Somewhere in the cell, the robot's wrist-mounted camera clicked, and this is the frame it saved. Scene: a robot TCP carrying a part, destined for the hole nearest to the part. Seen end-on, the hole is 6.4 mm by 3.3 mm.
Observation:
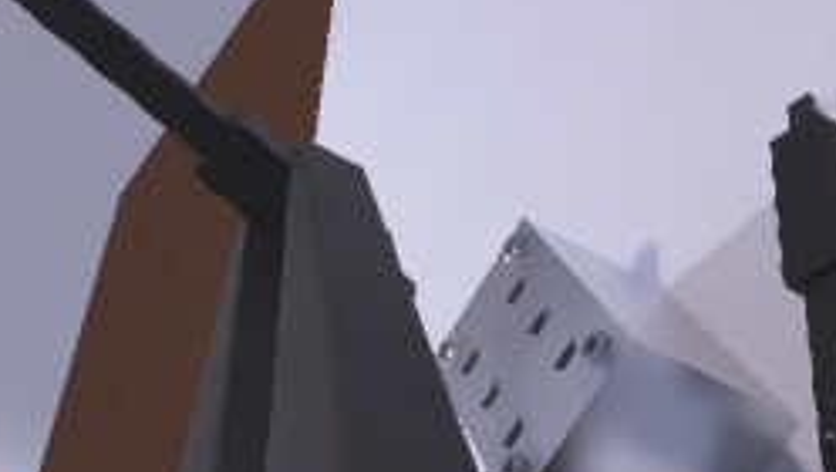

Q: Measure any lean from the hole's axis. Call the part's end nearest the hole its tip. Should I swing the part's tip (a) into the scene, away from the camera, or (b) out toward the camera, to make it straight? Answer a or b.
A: b
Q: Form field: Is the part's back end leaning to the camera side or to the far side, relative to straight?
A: The back end leans 4.4° to the camera side.
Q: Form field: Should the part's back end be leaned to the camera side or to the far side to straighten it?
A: The back end should be leaned 4.4° to the far side.
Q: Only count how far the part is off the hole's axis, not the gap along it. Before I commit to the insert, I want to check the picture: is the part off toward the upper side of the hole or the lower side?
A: It's off toward the lower side in the picture.
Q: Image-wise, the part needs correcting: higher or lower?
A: Higher
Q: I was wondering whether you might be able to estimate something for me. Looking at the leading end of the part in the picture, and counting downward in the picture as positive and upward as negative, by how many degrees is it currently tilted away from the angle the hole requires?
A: +13.3°
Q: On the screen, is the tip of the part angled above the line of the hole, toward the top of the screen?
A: No
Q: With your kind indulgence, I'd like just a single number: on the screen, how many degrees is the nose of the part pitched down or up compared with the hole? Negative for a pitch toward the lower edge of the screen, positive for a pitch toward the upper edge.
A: -13.3°
